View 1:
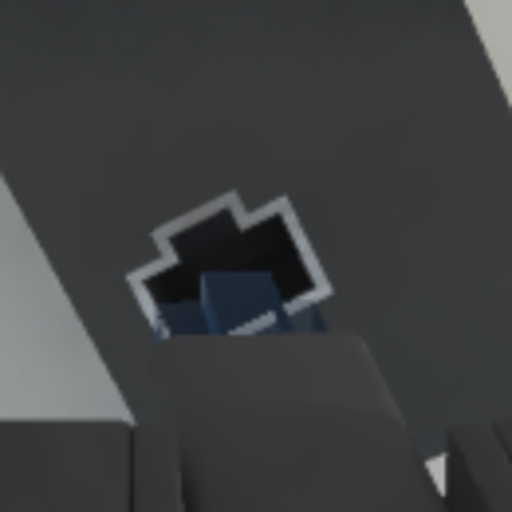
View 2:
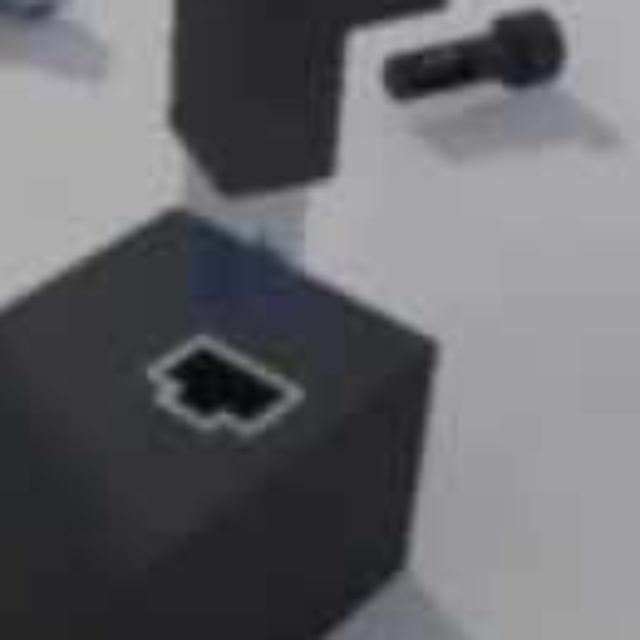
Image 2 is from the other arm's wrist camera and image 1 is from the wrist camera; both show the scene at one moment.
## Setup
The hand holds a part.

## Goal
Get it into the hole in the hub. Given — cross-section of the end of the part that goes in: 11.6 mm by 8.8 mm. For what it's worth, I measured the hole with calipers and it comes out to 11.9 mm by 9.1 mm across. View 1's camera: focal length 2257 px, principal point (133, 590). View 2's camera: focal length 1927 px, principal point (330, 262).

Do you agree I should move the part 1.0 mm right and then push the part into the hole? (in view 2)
Not yet. That move goes the wrong way. Roll the part 27 deg counterclockwise, as seen from its tail end. Shift the part 1.0 mm left. Then push it straight in.
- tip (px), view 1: (233, 343)
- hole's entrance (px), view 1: (229, 284)
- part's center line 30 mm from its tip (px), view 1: (284, 499)
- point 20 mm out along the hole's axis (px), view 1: (252, 367)
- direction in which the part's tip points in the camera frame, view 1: [-0.06, -0.42, 0.91]
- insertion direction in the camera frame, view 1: [-0.04, -0.41, 0.91]
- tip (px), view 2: (242, 288)
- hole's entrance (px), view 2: (225, 384)
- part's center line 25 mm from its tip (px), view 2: (256, 57)
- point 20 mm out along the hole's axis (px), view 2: (236, 218)
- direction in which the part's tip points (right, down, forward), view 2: [-0.08, 0.83, 0.55]
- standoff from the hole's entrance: 12.2 mm
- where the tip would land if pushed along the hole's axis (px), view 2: (235, 386)
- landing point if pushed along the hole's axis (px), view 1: (221, 294)
